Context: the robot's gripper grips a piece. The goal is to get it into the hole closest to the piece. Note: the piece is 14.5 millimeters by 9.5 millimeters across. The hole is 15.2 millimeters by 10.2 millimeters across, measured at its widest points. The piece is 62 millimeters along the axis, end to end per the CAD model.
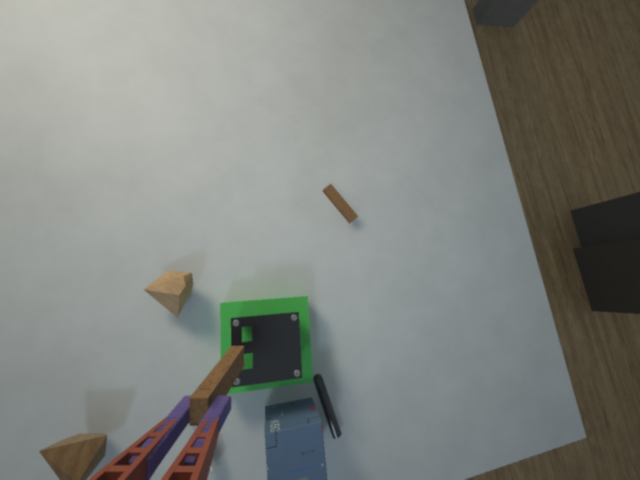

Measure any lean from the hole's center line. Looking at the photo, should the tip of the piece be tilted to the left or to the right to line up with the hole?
To the left.
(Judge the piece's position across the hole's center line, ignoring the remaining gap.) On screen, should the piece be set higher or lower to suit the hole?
higher
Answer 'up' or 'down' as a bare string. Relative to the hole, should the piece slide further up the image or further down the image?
up
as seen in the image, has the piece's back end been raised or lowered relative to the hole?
it's been lowered.
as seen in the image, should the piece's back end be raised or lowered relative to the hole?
it should be raised.
